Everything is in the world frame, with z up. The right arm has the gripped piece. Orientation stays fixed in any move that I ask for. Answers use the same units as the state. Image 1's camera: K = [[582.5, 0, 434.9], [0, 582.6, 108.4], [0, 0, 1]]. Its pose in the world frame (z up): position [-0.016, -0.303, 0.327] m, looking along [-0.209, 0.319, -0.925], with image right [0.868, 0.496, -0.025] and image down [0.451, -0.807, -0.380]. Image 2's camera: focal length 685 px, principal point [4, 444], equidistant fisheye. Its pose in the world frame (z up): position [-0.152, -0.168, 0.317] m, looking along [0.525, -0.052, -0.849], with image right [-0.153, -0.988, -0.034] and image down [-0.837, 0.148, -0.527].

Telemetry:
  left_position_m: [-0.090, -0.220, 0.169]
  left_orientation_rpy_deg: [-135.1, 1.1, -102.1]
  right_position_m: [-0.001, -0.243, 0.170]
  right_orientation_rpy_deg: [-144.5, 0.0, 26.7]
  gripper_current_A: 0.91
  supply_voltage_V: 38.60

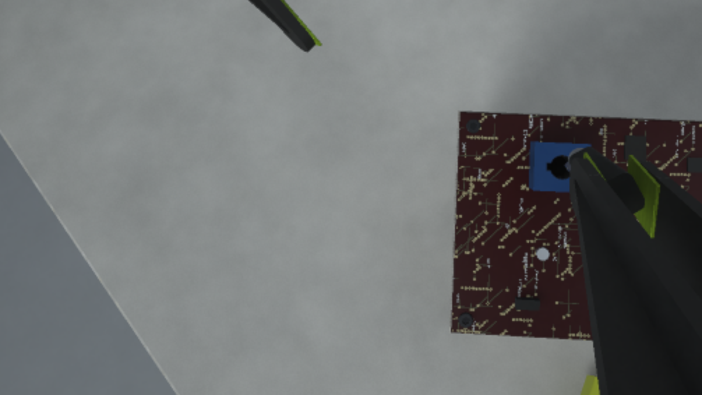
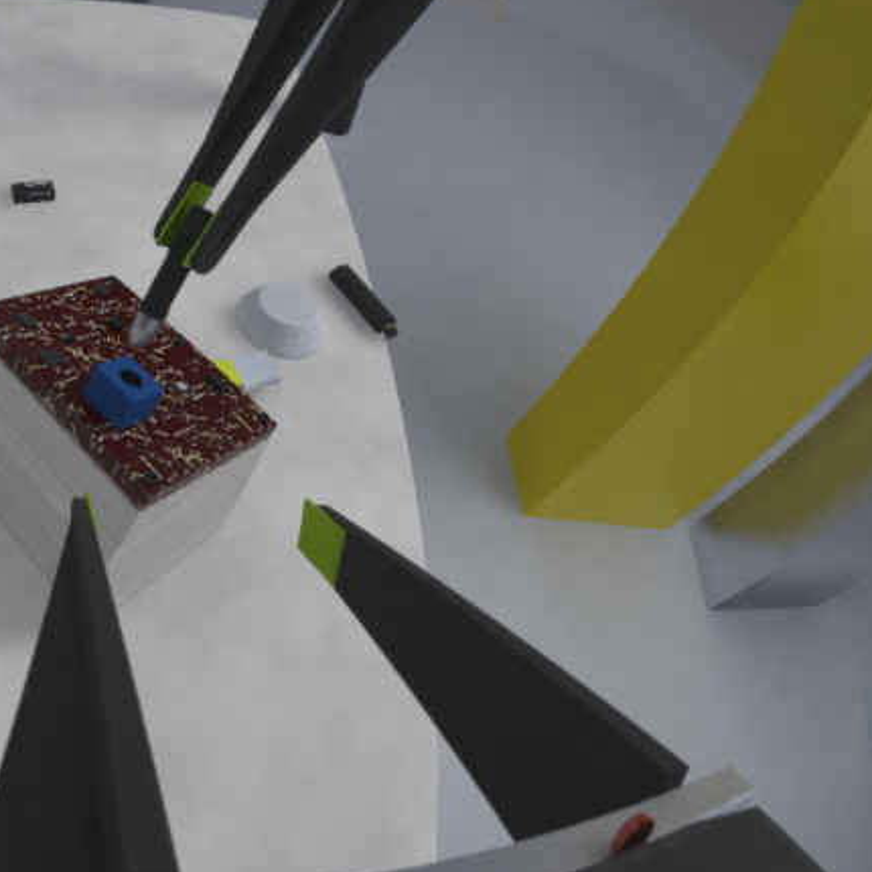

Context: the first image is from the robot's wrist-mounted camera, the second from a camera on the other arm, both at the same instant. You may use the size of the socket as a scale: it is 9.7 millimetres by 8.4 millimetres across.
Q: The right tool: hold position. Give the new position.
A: [-0.001, -0.243, 0.170]
